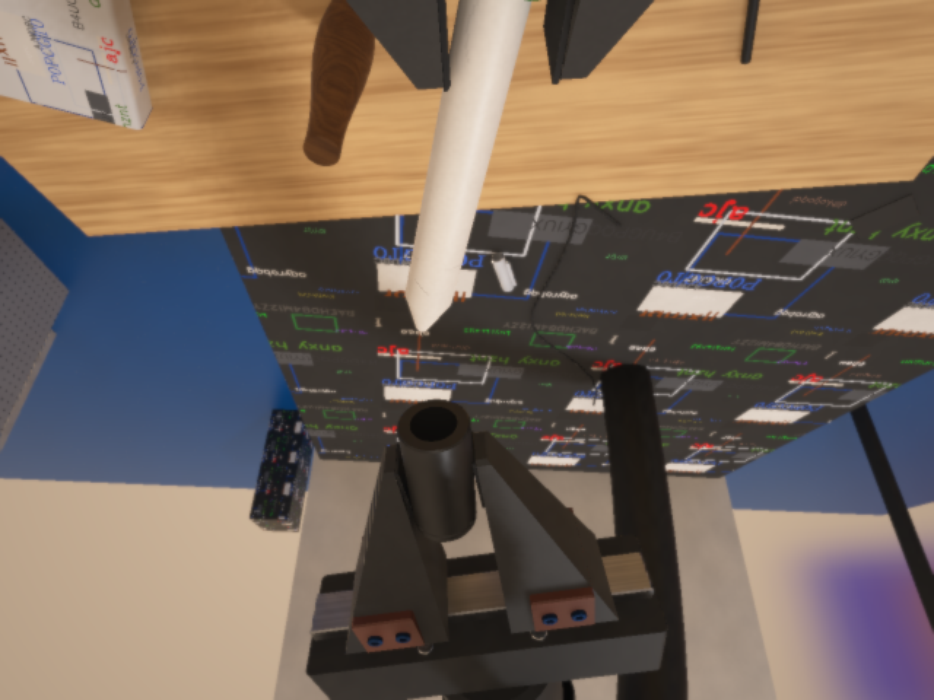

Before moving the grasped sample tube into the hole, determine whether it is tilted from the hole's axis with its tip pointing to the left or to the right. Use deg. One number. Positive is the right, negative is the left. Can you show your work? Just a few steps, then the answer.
Tip at (421, 327)
50 mm back along its center line: (489, 26)
If it were straight, that would be at (379, 8)
The difference has a component of 103.6 px to the right
At about 8.03 px/mm, that's 103.6 / 8.03 = 12.9 mm
Its tail end leans asin(12.9 / 50) = 15° that way, so its tip points to the left
Answer: -15
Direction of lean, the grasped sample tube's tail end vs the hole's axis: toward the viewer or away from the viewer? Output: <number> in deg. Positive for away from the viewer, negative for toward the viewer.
-8
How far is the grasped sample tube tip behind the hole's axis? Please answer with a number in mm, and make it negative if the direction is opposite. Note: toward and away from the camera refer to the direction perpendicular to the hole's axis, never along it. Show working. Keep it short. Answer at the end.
Tip at (421, 327), hole at (433, 423)
Gap along the axis ≈ 23.2 mm
Pushed straight in, it lands at (433, 415)
Its miss has a component of 8.3 px away from the viewer
Scale that way ≈ 3.38 px/mm
Offset = 8.3 / 3.38 = 2.5 mm
Answer: 2.5
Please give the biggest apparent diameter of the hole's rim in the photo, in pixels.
48 px
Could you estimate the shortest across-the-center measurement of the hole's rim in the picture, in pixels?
35 px
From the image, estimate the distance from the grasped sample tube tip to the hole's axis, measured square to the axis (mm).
2.5 mm
